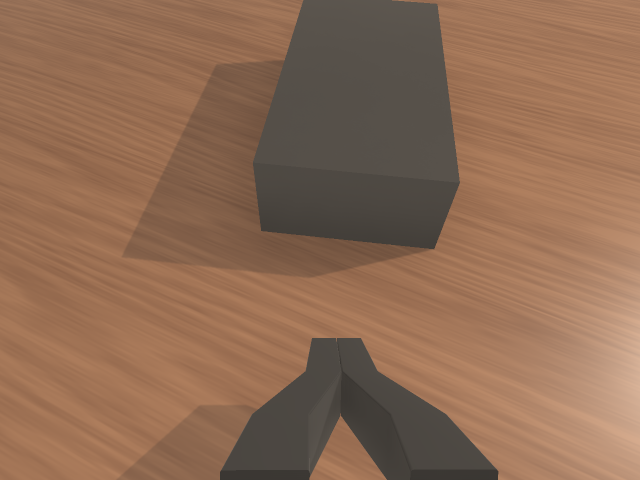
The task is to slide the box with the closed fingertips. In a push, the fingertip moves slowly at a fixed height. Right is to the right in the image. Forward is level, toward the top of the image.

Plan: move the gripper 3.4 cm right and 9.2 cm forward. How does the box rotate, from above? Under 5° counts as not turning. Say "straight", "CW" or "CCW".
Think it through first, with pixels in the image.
The push goes from [336, 357] to [403, 175].
In the image, it goes mostly up.
The center of mass is at [360, 103].
The push's line passes right of the center of mass.
Pushing up, right of the center of mass, turns it counterclockwise.
Answer: CCW
